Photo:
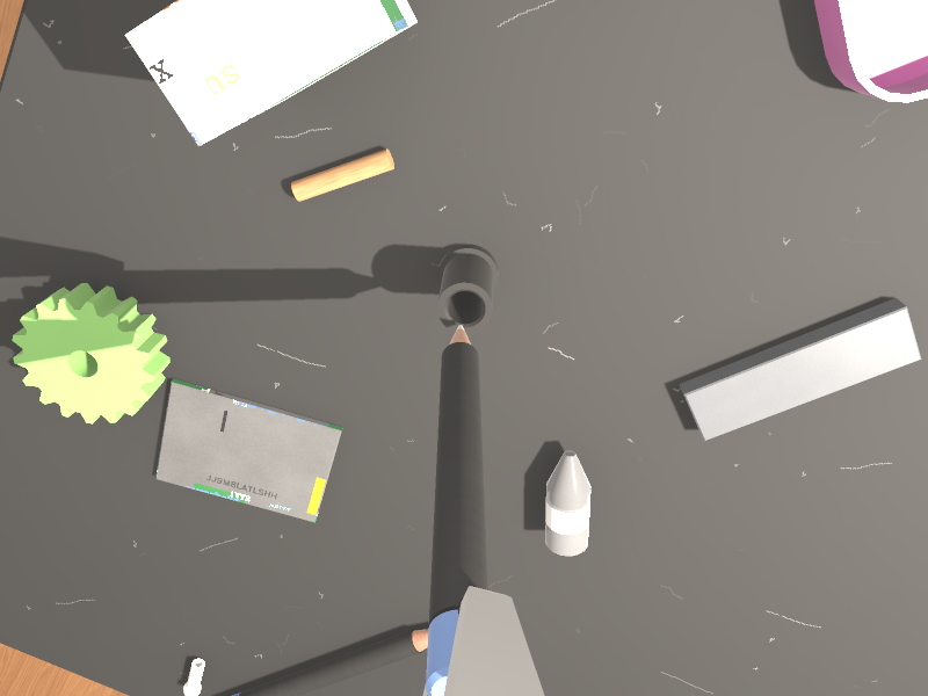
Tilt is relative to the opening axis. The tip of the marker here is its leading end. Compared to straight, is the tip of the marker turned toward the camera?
Yes
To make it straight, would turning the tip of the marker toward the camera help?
No
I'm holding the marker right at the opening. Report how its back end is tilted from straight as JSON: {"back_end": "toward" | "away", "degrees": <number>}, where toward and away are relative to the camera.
{"back_end": "away", "degrees": 3}
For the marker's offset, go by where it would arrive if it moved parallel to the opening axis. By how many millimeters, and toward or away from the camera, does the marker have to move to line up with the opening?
5.7 mm toward the camera.
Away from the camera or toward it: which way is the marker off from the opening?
away
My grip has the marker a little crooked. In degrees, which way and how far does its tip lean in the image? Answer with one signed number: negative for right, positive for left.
3°
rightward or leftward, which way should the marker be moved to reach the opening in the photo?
rightward
